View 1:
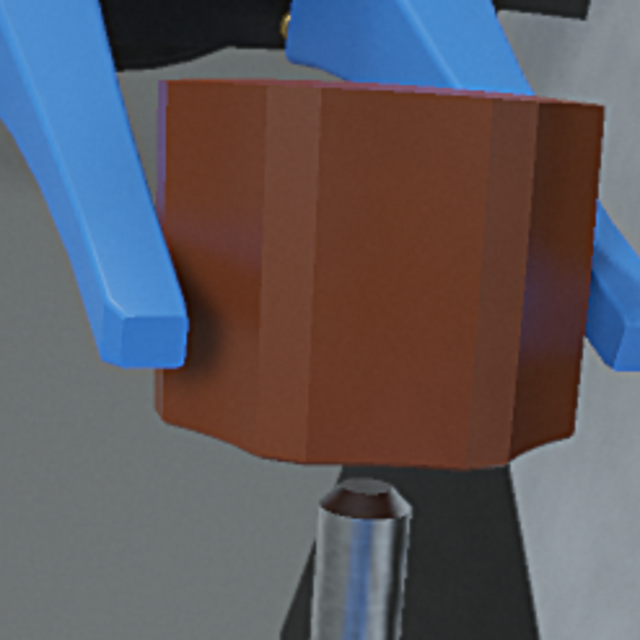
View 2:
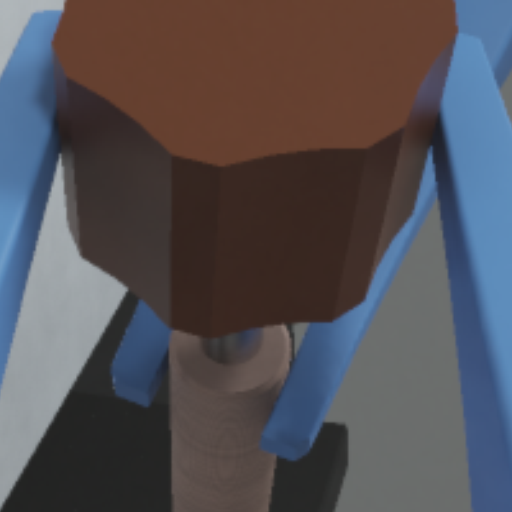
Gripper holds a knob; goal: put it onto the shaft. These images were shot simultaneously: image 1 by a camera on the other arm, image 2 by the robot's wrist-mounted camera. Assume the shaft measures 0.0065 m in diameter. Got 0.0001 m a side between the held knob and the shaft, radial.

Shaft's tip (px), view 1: [366, 485]
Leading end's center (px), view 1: [364, 411]
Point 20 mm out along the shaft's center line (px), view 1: [385, 200]
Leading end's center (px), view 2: [239, 191]
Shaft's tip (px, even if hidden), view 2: [238, 211]
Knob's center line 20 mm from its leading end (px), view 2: [251, 28]
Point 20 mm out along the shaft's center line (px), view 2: [246, 61]
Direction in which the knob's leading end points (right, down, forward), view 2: [-0.02, 0.71, 0.71]
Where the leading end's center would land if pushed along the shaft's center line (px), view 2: [237, 224]
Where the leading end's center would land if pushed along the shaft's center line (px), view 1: [360, 480]
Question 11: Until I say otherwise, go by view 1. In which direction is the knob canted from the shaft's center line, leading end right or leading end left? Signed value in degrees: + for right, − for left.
1
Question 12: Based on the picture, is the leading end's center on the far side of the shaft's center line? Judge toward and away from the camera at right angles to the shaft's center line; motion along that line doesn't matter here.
Yes
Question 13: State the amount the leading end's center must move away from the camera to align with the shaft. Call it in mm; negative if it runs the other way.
-1.3
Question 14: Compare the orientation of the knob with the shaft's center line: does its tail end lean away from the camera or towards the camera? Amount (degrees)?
Towards, 1 degree
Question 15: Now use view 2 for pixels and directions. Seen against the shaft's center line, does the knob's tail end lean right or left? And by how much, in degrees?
Right, 1 degree
